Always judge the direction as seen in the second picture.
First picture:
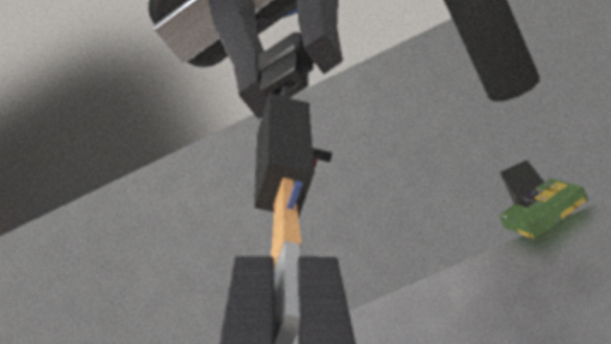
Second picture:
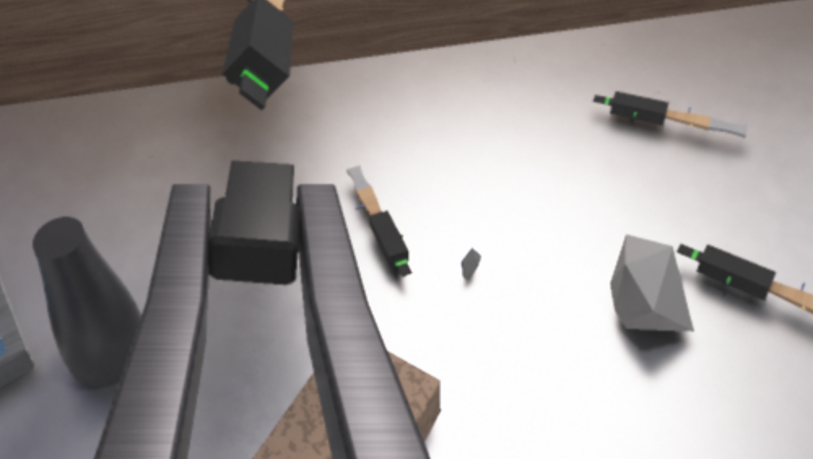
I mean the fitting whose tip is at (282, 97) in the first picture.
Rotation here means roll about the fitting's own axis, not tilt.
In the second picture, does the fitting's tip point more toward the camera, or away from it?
Toward

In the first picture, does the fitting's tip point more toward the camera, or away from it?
Away

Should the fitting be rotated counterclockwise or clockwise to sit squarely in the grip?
Clockwise
